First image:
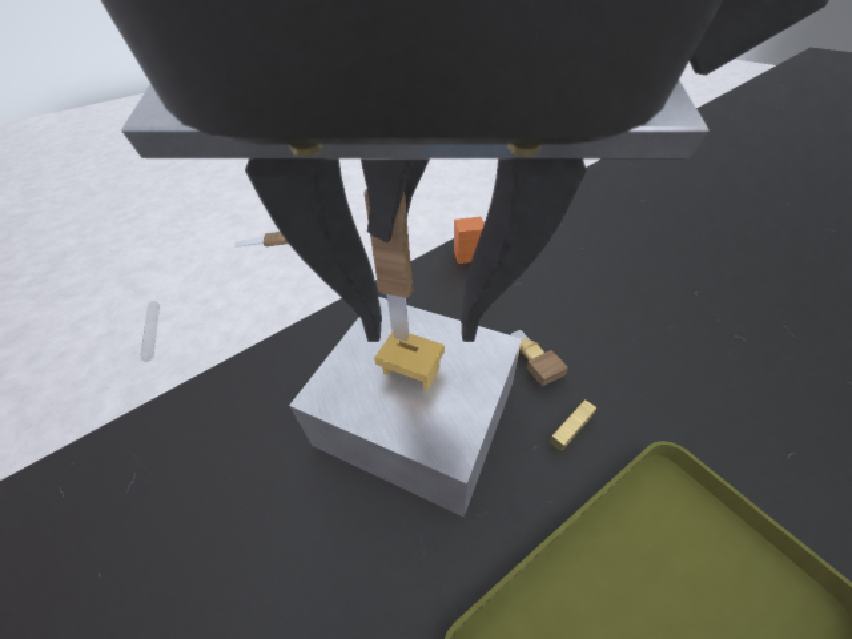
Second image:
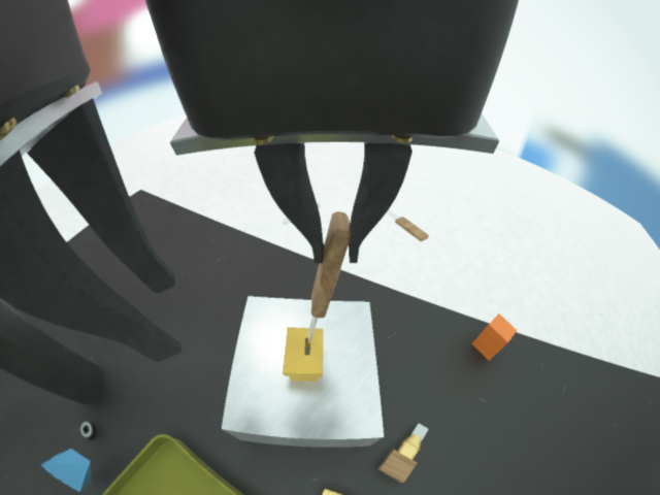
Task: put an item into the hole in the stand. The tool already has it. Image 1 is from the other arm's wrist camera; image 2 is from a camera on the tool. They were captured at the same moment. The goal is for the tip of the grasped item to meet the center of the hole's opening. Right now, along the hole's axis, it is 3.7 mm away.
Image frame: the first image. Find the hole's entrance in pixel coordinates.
(407, 346)

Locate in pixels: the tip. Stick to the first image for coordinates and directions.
(401, 339)

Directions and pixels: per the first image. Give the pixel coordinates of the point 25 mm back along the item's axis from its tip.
(397, 307)

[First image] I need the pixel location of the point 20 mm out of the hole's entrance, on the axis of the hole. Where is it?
(405, 325)

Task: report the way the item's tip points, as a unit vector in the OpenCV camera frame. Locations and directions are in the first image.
[0.05, 0.81, 0.59]

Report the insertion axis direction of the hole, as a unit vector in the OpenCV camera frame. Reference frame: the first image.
[0.04, 0.69, 0.72]

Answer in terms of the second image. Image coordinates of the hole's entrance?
(307, 346)

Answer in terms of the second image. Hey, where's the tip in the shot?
(309, 337)

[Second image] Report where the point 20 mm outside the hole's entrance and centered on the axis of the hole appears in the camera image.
(307, 332)

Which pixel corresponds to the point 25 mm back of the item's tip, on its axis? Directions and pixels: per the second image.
(315, 316)

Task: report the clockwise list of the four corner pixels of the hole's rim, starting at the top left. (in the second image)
(305, 337), (310, 337), (309, 355), (304, 354)

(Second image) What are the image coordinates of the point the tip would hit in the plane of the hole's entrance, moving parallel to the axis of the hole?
(309, 340)

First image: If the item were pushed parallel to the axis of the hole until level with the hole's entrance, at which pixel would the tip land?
(401, 343)

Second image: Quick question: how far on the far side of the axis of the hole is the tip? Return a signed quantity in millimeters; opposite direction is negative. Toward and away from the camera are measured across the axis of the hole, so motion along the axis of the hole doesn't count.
+5

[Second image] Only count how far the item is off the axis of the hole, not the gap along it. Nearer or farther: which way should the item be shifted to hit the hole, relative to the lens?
Nearer

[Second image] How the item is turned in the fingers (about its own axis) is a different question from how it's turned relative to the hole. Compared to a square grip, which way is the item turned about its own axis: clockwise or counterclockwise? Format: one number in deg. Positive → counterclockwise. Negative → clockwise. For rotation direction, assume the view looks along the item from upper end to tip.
+2.9

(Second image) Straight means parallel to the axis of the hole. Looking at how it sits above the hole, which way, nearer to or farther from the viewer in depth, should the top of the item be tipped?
Toward the viewer

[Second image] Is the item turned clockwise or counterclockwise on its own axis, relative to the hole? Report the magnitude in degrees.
counterclockwise, 0.8 degrees

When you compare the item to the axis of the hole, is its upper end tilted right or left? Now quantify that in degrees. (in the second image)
right, 9.3 degrees

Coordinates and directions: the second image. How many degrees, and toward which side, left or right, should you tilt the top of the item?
9.3 degrees, left

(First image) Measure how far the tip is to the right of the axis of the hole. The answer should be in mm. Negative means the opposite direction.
-4

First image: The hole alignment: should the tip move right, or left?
right
